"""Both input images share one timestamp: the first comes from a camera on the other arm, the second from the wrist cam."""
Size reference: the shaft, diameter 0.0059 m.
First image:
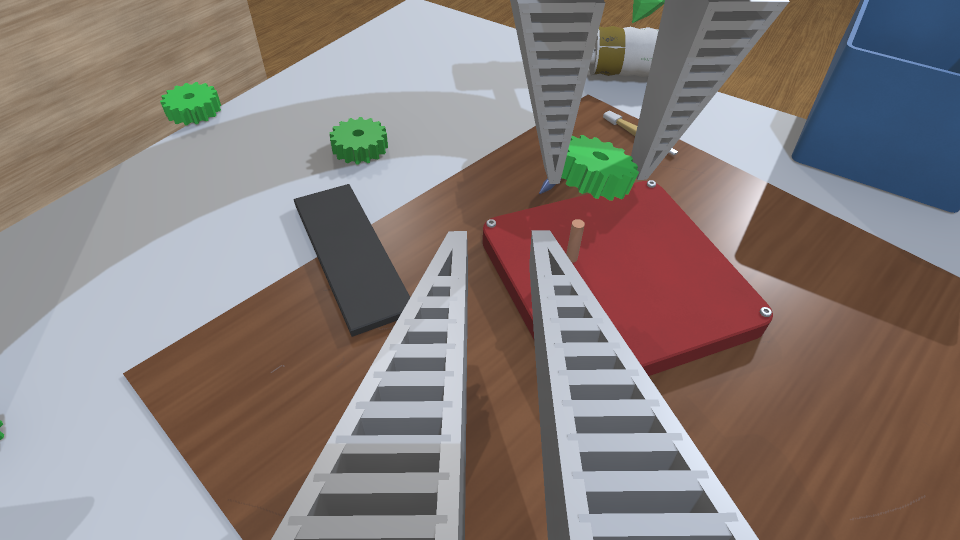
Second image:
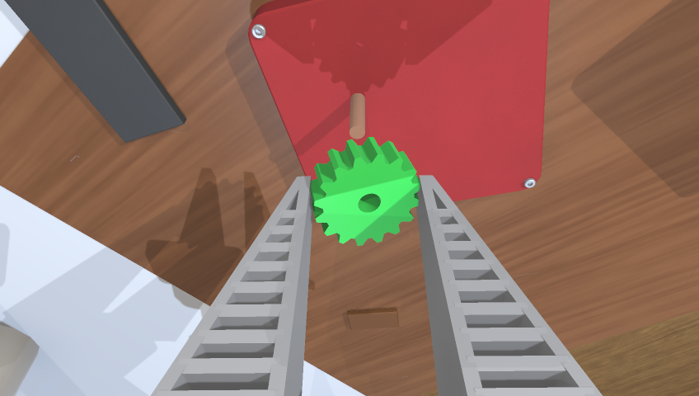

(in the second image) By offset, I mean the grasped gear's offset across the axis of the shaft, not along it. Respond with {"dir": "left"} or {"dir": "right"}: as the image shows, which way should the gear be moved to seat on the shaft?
{"dir": "left"}

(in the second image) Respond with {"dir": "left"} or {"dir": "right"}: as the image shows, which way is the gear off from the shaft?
{"dir": "right"}

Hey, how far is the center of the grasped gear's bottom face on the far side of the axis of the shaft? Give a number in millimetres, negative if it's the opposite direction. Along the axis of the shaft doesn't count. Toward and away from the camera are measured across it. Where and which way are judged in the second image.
1

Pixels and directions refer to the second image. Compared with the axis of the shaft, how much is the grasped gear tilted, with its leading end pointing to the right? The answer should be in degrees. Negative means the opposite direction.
-14

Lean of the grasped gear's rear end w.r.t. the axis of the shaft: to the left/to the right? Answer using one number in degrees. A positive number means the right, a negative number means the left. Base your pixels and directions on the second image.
14

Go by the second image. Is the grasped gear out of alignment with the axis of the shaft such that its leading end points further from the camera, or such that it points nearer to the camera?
Further

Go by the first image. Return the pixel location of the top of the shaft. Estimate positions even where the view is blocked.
(578, 223)

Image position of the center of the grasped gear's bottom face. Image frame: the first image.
(591, 177)

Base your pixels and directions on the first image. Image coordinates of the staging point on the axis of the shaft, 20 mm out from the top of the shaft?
(584, 190)

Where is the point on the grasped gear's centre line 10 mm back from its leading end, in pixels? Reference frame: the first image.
(600, 157)

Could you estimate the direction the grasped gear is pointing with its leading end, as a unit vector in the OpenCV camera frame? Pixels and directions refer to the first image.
[-0.25, 0.76, 0.60]

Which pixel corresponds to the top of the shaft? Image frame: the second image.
(357, 132)

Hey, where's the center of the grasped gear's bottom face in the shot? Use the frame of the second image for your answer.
(361, 184)

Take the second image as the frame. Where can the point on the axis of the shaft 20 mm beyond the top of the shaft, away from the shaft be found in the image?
(356, 166)

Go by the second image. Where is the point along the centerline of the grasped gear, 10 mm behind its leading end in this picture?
(368, 201)

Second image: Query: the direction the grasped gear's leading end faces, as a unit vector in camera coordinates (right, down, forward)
[-0.23, -0.58, 0.78]

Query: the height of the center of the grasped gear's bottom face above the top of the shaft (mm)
28 mm

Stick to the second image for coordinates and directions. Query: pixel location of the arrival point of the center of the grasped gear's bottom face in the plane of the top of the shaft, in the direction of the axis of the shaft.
(361, 134)

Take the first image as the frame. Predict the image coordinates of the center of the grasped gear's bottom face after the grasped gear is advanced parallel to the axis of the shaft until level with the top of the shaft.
(582, 224)

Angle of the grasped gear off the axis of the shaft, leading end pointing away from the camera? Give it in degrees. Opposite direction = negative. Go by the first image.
-11

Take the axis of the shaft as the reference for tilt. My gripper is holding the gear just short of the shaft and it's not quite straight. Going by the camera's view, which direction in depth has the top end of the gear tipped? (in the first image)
Away from the camera
